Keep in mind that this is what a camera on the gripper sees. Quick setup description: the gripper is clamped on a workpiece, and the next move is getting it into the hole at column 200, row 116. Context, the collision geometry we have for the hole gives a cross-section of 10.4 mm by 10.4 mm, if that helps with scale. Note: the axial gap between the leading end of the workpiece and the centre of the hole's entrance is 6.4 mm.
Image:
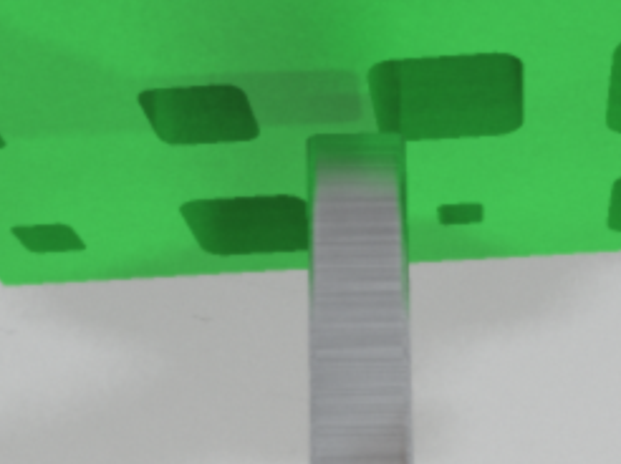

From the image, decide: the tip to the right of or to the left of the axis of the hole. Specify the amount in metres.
0.0150 m right
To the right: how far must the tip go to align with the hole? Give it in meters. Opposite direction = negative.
-0.0150
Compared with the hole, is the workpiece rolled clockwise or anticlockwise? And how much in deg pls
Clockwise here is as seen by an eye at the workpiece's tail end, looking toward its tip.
5 degrees clockwise
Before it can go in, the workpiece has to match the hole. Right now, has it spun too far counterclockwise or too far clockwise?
clockwise
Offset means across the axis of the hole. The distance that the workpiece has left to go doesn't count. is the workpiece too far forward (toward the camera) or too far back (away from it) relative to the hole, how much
too far forward, 4.6 mm
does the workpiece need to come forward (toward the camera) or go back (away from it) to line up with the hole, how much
back, 4.6 mm
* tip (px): (358, 158)
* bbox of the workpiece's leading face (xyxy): [305, 132, 406, 182]
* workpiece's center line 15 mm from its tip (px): (360, 308)
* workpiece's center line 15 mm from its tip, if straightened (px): (360, 308)
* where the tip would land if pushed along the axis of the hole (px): (357, 96)
